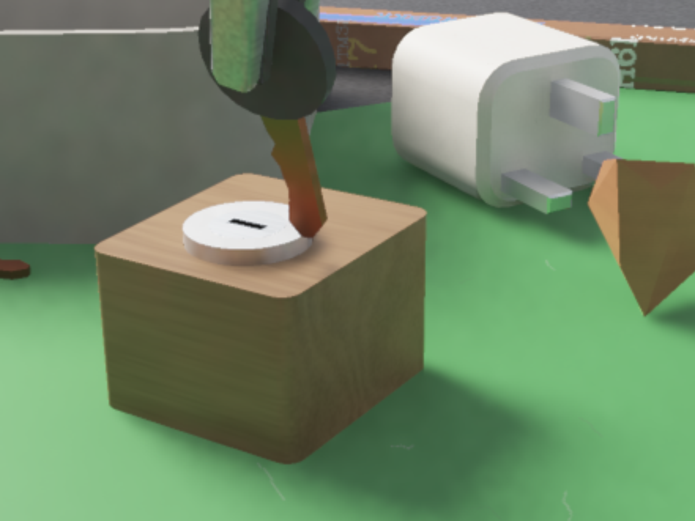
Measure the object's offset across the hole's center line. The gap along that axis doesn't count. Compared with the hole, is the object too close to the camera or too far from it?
Too close

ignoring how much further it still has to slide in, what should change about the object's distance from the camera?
make it farther

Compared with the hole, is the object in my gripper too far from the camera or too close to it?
It's too close to the camera.

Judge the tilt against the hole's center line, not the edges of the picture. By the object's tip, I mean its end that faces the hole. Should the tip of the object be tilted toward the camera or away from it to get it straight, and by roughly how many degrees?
Toward the camera, 17°

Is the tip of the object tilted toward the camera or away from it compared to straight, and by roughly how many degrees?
Away from the camera, 17°

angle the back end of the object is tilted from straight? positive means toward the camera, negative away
+17°

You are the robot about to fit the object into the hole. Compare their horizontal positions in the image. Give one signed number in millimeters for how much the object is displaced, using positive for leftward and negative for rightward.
-10 mm

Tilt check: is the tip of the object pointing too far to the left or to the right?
right

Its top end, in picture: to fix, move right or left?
right

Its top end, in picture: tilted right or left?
left
